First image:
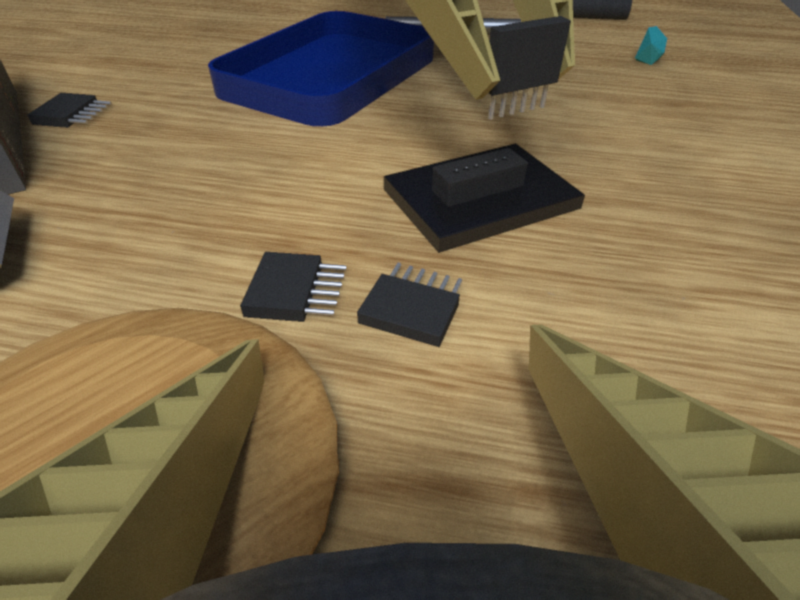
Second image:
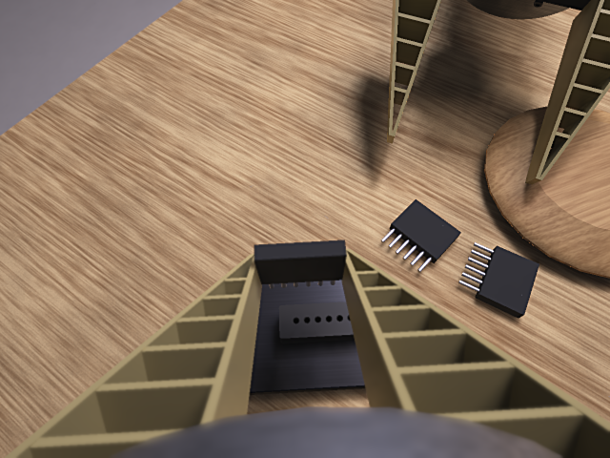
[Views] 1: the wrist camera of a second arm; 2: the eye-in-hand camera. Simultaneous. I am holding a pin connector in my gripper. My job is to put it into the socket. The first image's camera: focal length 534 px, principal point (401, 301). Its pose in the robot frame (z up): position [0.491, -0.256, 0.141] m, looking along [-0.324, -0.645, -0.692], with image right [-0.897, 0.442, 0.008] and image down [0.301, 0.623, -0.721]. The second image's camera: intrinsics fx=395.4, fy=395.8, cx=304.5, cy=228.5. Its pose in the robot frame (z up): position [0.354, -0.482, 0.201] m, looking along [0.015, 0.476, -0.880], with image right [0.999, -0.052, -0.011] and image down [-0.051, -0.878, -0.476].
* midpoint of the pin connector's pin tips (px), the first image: (516, 112)
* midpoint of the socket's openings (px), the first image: (480, 165)
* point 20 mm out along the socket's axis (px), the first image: (486, 122)
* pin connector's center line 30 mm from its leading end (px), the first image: (530, 34)
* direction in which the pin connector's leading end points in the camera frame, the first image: [-0.01, 0.72, 0.69]
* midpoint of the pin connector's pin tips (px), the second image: (302, 284)
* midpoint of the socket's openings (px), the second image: (323, 319)
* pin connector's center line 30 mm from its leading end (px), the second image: (300, 254)
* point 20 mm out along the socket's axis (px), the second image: (324, 306)
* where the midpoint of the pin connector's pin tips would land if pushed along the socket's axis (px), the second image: (303, 303)
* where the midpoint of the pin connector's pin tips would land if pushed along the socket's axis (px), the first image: (507, 168)
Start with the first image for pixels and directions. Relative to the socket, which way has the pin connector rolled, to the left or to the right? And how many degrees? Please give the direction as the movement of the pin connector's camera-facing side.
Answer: 0.0°
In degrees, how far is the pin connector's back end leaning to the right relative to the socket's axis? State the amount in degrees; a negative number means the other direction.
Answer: 0.3
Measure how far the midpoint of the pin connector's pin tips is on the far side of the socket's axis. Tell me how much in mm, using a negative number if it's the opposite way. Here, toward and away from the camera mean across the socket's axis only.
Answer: -0.8
